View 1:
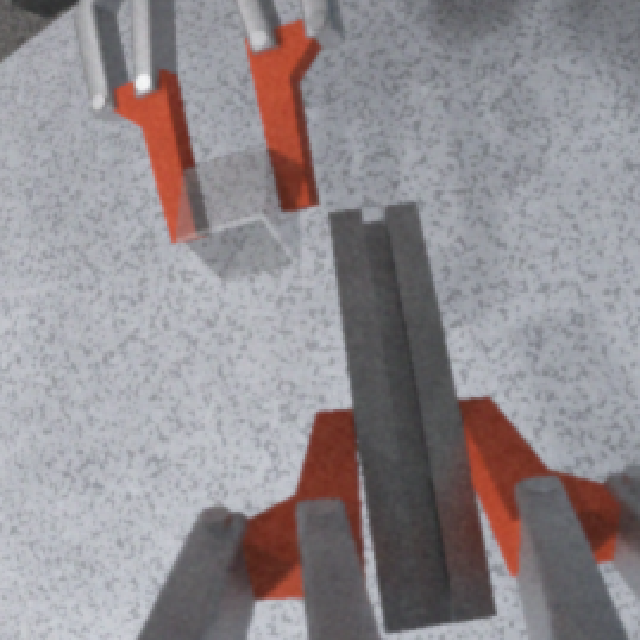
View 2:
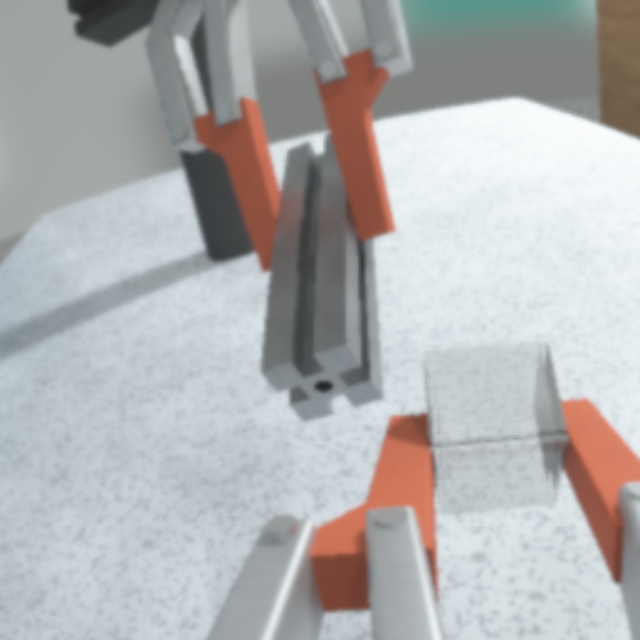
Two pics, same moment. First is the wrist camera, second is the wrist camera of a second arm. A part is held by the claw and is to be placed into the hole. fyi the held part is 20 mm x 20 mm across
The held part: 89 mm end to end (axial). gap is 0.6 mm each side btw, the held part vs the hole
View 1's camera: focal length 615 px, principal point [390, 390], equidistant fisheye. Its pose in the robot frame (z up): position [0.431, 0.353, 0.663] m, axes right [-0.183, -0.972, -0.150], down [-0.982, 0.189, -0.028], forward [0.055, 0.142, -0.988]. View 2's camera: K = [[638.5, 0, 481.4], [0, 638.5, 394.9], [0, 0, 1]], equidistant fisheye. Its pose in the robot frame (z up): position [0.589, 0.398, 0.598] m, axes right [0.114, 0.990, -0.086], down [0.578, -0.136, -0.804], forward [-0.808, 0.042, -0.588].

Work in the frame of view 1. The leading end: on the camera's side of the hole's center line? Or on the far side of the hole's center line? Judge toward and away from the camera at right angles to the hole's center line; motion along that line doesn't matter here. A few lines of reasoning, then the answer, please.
View 1: leading end at [373, 232], hole at [240, 252]
View 2: leading end at [323, 386], hole at [485, 381]
Let g be the gap along the axis, d the offset away from view 1's camera, and s the offset to the right in view 1
s ≈ 32.7 mm
In view 1 it looks -5.7 mm out along the axis: 0.82 g + 0.56 d - 0.07 s = -5.7
In view 2 it looks 3.8 mm out along the axis: 0.8 g - 0.58 d - 0.15 s = 3.8
Solving: g = 3.1 mm, d = -10.7 mm
Answer: Camera's side
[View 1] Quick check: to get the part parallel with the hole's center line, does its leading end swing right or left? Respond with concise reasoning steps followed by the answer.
Leading end at [373, 232]
50 mm back along its center line: [406, 433]
If it were straight, that would be at [393, 434]
The difference has a component of 12.1 px right
At about 4.87 px/mm, that's 12.1 / 4.87 = 2.5 mm
Its tail end leans asin(2.5 / 50) = 3° that way, so its leading end points left
Answer: Right
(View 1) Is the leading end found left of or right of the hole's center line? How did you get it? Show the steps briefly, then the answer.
Leading end at [373, 232], hole at [240, 252]
Gap along the axis ≈ 3.3 mm
Pushed straight in, it lands at [371, 221]
Its miss has a component of 132.9 px right
Scale that way ≈ 4.07 px/mm
Offset = 132.9 / 4.07 = 32.7 mm
Answer: Right
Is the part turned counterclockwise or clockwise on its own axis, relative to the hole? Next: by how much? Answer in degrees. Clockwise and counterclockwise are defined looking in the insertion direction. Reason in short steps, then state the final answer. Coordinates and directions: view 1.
Across its leading end, its midline runs from [331, 237] to [414, 228]
Matched to the hole, that would run from [333, 243] to [413, 221]
So it's rolled about 15° clockwise
Answer: Clockwise, 15 deg
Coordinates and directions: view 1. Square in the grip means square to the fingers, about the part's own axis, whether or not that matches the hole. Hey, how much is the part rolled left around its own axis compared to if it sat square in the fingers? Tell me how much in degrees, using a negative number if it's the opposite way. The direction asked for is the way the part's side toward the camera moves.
0
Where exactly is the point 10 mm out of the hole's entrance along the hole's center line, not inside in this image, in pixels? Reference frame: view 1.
[239, 286]
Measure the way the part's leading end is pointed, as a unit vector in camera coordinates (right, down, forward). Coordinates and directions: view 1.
[-0.15, -0.92, 0.35]
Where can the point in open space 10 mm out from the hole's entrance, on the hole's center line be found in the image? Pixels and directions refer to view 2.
[480, 345]
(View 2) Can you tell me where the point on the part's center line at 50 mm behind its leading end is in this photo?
[326, 239]
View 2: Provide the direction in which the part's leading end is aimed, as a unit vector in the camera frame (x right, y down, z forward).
[0.15, 0.79, -0.59]
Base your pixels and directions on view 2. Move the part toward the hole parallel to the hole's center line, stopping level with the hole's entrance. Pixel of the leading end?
[323, 398]
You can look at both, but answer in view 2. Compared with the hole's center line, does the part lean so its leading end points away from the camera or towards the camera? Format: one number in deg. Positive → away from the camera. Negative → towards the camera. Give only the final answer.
-1
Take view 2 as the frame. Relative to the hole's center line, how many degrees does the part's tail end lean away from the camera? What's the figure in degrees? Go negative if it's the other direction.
1
